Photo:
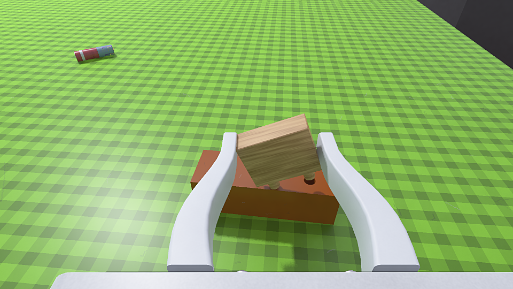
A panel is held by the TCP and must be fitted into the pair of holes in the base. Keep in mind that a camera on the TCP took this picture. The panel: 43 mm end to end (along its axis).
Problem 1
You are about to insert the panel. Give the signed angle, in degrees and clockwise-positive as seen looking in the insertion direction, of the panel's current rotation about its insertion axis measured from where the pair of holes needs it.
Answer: -8°
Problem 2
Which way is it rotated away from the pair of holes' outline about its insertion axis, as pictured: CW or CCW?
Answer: CCW
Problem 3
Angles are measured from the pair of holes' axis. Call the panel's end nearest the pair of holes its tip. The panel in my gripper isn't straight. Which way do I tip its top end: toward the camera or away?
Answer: Away from the camera.
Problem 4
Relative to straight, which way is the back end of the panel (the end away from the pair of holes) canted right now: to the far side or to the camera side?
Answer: Camera side
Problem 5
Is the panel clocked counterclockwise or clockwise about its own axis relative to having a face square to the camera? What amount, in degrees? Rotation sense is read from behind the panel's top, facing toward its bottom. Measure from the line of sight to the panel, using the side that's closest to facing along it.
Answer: clockwise, 12°
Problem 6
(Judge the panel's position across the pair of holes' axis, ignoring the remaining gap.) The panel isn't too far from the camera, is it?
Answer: No, it isn't.
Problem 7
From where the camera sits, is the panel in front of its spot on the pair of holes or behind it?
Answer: in front
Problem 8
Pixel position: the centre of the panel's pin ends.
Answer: (292, 181)
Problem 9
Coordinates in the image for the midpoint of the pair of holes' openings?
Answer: (292, 178)
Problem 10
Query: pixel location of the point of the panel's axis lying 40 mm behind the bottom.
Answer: (272, 136)
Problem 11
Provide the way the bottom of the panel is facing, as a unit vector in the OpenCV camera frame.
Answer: [0.36, 0.71, 0.61]
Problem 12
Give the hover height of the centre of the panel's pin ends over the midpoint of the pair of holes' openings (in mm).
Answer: 5.4 mm
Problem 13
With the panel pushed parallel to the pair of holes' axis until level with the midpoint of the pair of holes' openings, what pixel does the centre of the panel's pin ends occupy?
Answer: (291, 186)
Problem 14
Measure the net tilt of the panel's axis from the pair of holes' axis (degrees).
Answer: 21°
